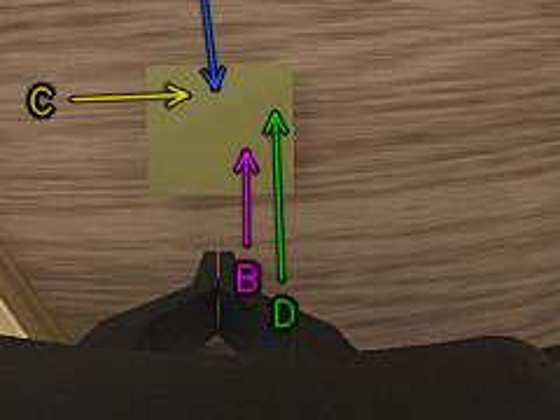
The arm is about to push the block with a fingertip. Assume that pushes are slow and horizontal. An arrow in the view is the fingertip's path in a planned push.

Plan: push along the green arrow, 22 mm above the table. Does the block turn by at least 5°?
Yes.
